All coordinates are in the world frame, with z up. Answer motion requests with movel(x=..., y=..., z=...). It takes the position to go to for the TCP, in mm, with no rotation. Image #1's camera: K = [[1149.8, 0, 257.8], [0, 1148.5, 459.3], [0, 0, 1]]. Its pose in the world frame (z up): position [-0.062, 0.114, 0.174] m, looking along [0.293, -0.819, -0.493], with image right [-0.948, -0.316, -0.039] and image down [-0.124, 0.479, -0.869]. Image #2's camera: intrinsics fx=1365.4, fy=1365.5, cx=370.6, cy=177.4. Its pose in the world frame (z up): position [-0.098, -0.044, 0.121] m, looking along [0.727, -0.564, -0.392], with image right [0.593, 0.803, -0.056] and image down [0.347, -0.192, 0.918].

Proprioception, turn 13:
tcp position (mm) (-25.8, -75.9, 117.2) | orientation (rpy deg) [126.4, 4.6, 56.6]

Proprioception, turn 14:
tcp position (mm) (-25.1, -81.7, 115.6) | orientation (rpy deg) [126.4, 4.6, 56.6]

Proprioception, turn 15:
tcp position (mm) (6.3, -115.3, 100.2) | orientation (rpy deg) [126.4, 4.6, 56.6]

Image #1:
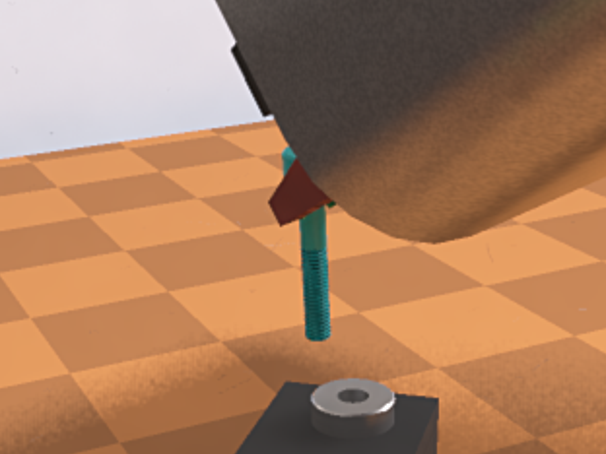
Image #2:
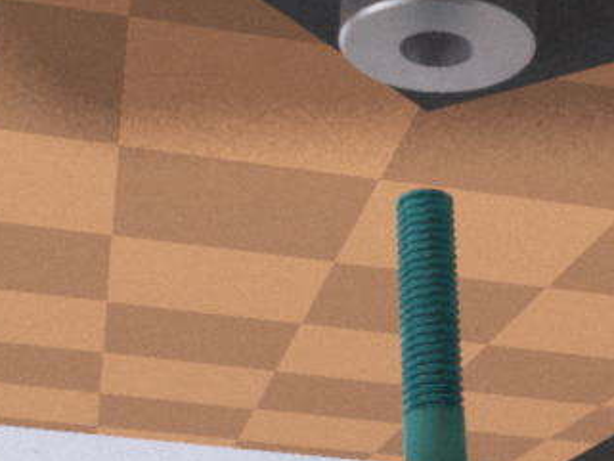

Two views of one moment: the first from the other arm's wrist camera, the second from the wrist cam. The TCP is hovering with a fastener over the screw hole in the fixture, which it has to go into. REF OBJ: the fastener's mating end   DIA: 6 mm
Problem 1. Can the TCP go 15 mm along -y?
movel(x=6.3, y=-130.3, z=100.2)

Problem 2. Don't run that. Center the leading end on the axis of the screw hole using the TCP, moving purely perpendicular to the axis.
movel(x=-3.9, y=-107.5, z=100.2)

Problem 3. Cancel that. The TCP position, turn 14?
(-25.1, -81.7, 115.6)

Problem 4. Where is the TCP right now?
(6.3, -115.3, 100.2)
